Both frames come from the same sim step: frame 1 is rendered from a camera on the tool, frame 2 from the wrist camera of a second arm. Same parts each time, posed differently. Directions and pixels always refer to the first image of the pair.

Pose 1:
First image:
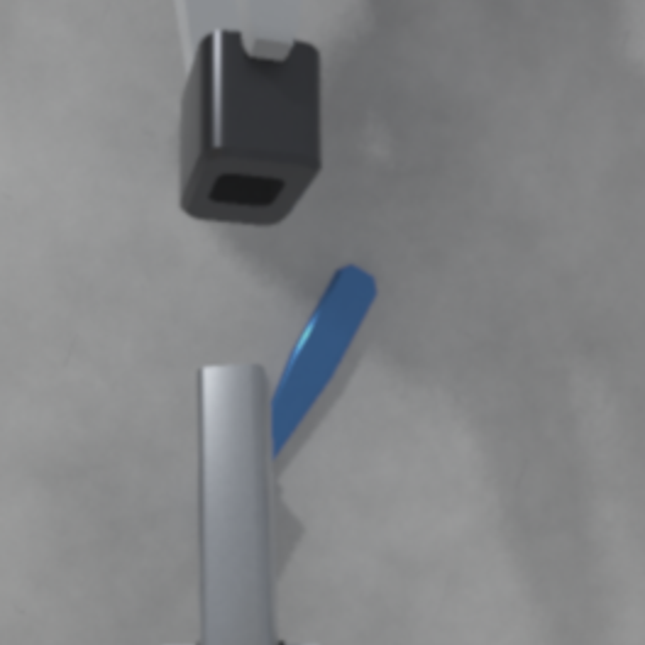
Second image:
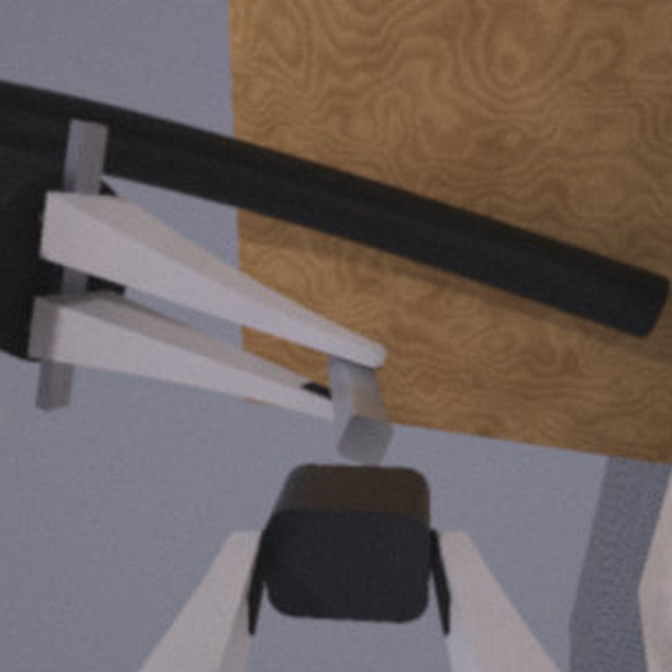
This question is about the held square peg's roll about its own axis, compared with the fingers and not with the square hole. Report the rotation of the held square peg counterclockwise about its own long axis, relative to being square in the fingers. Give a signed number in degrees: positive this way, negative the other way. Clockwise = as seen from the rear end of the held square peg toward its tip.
9
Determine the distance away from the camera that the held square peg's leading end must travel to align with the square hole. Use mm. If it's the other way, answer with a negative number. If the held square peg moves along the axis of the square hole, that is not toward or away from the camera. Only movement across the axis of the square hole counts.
-0.3
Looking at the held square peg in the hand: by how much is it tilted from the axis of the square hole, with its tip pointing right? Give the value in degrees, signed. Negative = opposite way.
-1
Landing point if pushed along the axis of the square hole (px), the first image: (233, 191)
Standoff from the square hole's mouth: 30.0 mm

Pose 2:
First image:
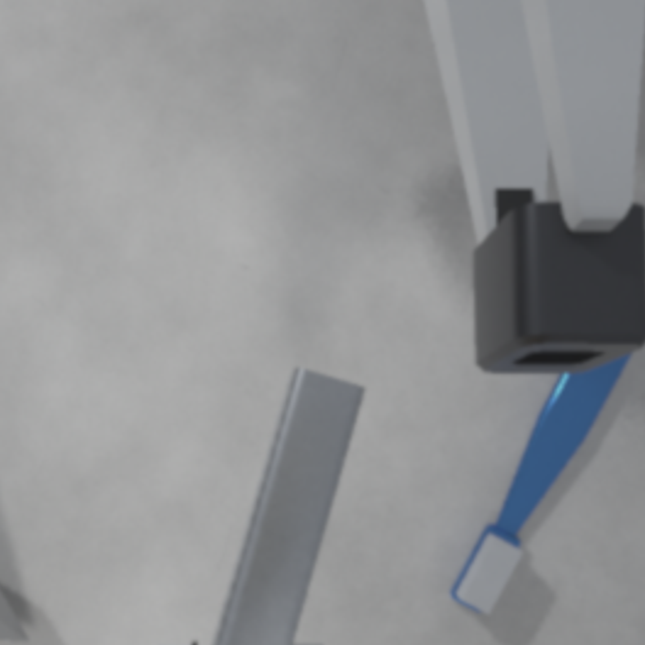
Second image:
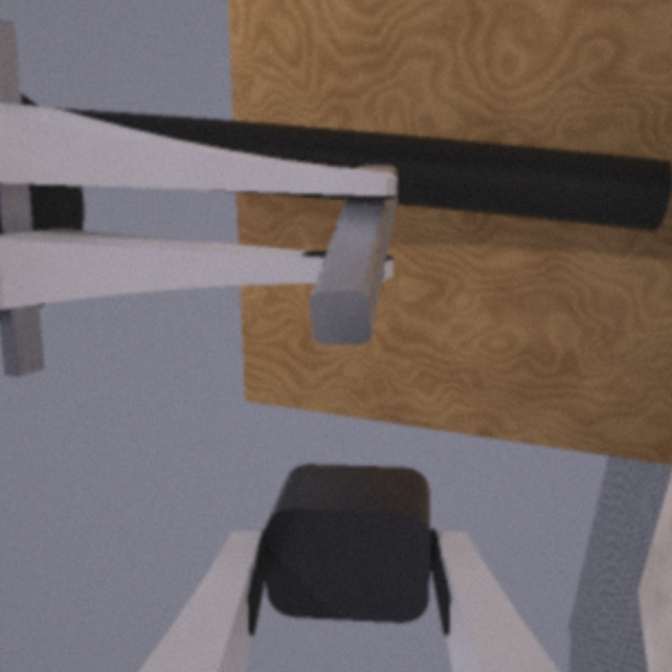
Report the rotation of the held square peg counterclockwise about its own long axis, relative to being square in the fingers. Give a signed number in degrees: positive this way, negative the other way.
-3
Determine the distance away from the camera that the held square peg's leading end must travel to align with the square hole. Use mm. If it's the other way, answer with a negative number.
10.4
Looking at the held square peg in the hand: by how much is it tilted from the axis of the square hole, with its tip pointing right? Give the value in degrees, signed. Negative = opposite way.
16
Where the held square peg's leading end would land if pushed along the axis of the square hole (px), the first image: (326, 353)
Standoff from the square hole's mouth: 4.0 mm
